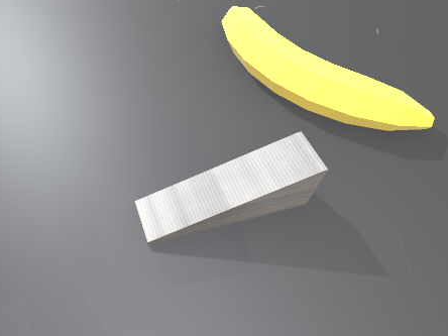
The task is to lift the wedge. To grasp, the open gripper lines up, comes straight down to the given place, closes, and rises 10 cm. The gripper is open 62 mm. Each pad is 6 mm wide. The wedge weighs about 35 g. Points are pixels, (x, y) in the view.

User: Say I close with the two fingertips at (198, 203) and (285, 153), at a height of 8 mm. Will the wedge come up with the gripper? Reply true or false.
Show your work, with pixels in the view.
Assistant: Way in: a finger hits the wedge at (202, 202).
Answer: false
